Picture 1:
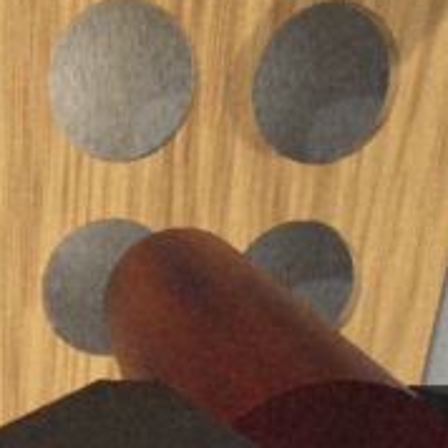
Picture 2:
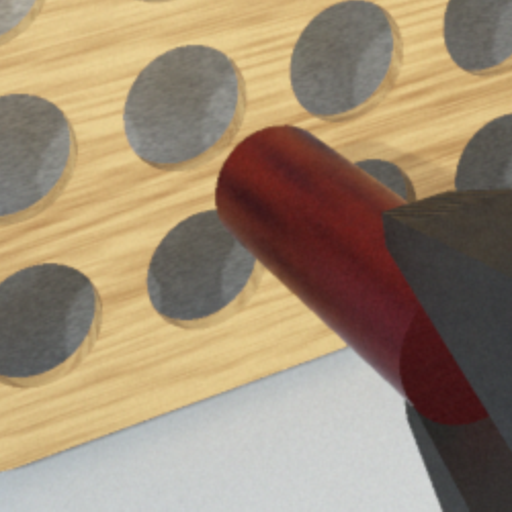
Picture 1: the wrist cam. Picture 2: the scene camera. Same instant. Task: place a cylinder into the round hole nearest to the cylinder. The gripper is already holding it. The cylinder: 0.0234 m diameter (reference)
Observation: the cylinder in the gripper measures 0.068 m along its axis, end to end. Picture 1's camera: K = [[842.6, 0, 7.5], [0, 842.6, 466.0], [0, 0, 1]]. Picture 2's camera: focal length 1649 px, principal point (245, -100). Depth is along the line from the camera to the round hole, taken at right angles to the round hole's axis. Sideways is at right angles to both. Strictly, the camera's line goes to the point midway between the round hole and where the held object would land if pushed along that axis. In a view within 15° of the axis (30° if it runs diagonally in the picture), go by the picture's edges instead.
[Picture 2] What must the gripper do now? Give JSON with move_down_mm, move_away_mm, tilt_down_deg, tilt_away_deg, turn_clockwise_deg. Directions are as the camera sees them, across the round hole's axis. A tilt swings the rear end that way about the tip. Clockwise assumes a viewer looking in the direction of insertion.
{"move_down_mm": -0.2, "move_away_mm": -6.8, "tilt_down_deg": 1, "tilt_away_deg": 3, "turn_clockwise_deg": 0}
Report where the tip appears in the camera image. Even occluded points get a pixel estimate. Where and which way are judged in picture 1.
(177, 304)
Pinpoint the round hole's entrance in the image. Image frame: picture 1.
(109, 289)
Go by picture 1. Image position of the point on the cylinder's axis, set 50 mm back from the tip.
(263, 428)
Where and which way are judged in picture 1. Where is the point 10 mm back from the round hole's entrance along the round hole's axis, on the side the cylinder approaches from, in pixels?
(118, 301)
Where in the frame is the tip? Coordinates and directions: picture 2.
(274, 187)
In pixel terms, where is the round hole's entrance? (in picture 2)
(186, 108)
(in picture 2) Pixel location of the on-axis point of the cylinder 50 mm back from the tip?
(409, 297)
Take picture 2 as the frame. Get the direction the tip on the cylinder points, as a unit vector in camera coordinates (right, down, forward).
[-0.39, -0.18, 0.90]
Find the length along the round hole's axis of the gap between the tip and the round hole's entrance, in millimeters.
29.8 mm
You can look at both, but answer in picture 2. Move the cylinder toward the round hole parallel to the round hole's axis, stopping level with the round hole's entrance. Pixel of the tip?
(208, 128)
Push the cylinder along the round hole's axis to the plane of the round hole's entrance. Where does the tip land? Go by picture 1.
(140, 268)
